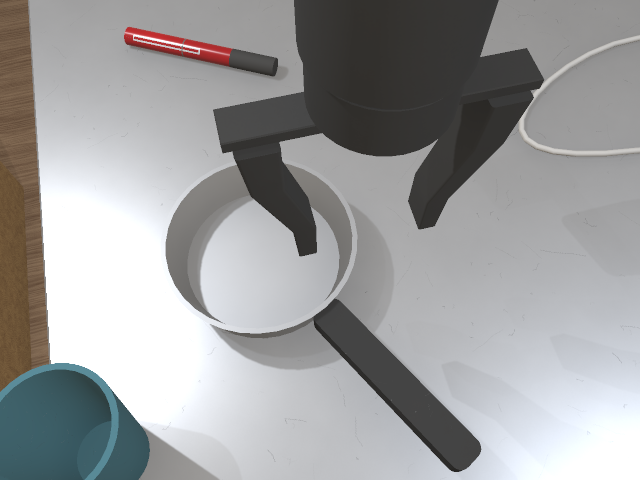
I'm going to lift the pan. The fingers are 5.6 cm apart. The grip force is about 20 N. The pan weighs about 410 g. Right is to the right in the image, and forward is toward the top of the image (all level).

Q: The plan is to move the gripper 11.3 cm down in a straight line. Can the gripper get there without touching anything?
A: No
